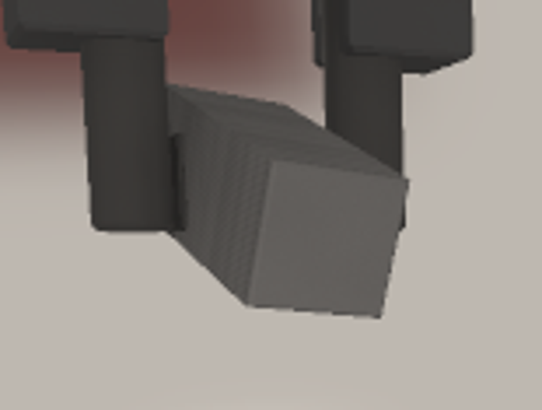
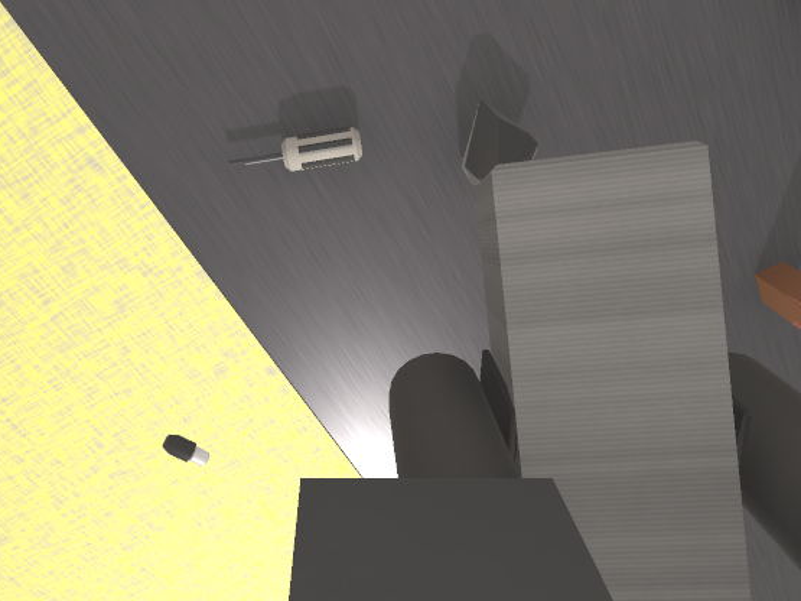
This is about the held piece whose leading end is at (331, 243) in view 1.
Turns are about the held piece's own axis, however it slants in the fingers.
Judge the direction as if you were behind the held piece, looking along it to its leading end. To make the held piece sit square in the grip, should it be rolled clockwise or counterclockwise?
clockwise
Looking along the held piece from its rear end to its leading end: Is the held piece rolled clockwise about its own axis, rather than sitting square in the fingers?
no
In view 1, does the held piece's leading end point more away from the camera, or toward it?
toward
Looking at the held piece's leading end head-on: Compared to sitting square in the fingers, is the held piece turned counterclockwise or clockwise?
clockwise
